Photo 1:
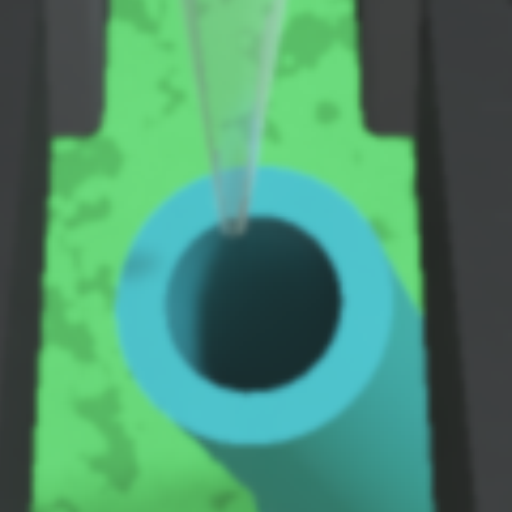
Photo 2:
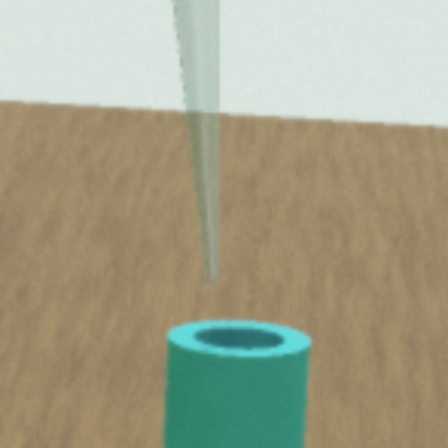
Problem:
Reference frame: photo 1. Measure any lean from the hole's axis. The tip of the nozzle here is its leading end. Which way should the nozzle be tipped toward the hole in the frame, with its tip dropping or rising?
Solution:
rising

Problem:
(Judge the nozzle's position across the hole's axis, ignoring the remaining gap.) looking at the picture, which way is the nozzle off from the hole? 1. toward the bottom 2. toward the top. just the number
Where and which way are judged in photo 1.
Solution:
2

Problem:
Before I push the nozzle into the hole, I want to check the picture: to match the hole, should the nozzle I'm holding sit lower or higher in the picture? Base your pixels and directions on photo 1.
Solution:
lower

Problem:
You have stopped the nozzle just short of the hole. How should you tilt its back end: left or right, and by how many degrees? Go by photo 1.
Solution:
Left, 9°
